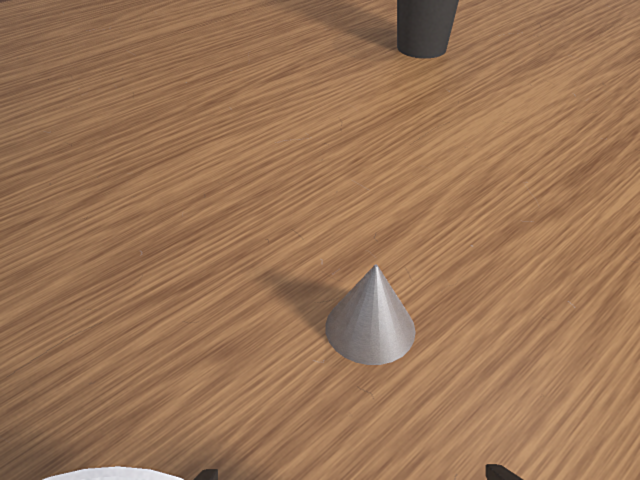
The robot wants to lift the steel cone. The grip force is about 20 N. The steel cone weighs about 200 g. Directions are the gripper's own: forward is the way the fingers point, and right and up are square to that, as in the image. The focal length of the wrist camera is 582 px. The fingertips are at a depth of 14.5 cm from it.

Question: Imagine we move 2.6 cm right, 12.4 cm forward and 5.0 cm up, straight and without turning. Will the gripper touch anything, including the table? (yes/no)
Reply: no
